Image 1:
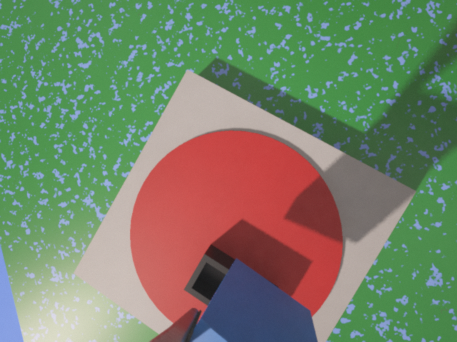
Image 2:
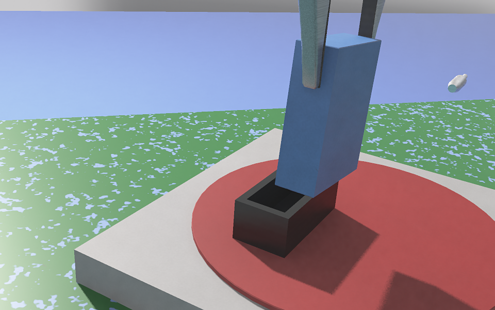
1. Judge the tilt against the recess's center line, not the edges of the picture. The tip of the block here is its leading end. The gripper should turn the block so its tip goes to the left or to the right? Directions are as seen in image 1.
So the tip goes to the left.

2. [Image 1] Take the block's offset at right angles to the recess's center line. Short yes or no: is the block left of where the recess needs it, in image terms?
No

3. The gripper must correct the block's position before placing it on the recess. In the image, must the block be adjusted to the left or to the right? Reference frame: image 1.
To the left

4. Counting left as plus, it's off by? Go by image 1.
-16 mm

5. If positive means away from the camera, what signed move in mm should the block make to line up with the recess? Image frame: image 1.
+10 mm

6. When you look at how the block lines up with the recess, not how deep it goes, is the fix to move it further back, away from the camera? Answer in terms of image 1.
Yes

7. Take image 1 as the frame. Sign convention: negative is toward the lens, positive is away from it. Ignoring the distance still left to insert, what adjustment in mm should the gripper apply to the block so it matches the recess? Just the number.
10

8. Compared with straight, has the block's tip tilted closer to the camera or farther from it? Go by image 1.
Farther from the camera.

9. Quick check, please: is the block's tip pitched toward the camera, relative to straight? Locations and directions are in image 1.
No

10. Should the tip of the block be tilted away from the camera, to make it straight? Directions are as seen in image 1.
No
